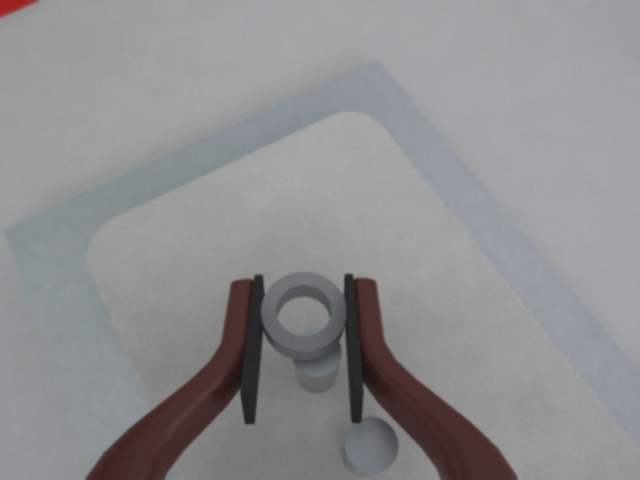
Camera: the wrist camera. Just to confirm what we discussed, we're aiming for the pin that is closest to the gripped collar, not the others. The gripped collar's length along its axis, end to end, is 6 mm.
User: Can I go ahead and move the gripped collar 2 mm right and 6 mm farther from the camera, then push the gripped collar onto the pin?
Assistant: No. That move goes the wrong way. Swing the gripped collar's back end 2.3 degrees left and 5.5 degrees closer to the camera, pivoting on its lower end. Shift the gripped collar 2 mm right and 6 mm closer to the camera. Then push it straight on.
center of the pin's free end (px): x=316, y=351
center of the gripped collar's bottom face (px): x=303, y=320
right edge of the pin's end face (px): x=341, y=350
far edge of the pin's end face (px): x=315, y=327
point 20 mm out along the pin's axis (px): x=316, y=323
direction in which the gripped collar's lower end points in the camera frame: [-0.04, 0.52, 0.85]
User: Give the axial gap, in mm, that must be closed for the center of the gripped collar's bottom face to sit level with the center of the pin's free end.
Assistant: Hard to tell when looking along the axis: roughly 0 to 11 mm. A look from the side would help.
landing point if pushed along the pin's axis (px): x=303, y=322
